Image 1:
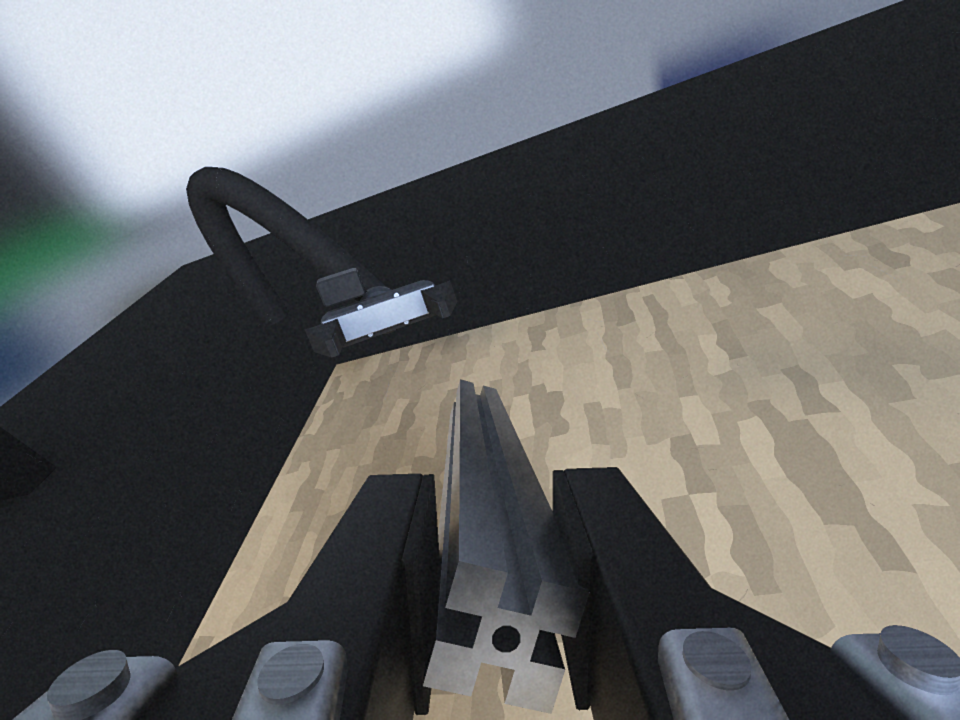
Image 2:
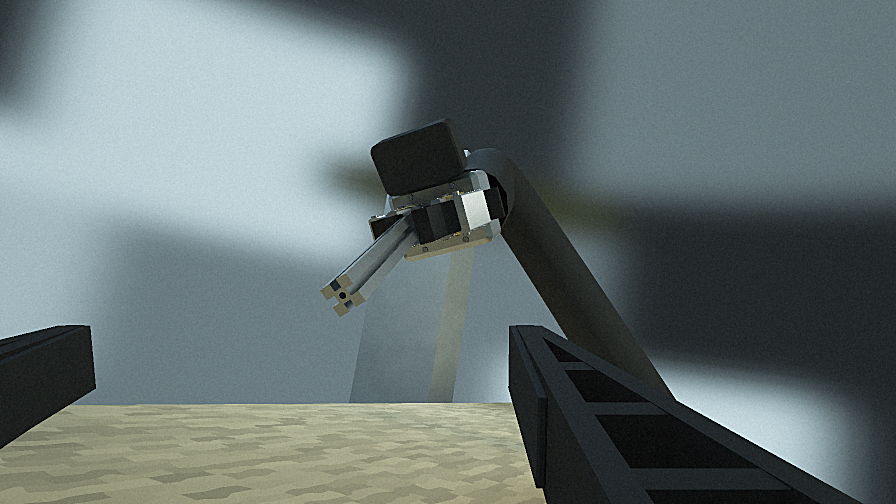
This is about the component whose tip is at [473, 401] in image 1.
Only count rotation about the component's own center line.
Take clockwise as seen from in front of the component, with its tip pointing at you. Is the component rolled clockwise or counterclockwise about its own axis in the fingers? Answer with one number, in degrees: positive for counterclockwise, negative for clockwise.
18
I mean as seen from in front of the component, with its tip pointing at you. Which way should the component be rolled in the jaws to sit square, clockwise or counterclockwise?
Clockwise
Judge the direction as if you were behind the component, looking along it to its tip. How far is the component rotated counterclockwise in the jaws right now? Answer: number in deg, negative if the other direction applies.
-18
